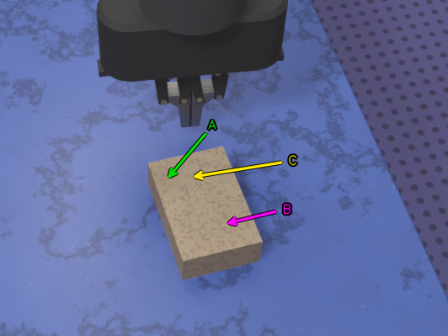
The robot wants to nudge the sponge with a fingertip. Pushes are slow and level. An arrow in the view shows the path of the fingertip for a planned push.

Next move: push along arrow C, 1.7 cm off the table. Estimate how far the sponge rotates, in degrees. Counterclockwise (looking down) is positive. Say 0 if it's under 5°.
33
